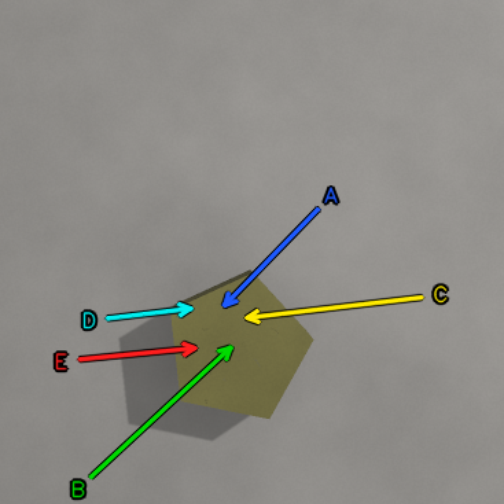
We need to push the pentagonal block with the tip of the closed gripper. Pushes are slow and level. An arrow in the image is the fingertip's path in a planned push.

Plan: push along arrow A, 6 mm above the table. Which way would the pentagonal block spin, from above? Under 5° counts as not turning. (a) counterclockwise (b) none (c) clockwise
a
